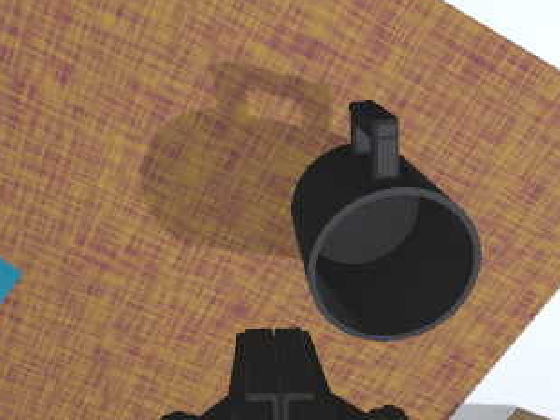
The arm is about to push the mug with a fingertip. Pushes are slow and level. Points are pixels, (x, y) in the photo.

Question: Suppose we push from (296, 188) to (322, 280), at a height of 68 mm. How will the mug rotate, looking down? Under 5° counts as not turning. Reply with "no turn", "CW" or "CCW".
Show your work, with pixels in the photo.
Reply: In the photo, it goes mostly down.
The center of mass is at (369, 219). Projected to the push's height, it's at (384, 243).
The push's line passes left of the center of mass.
Pushing down, left of the center of mass, turns it counterclockwise.
Answer: CCW
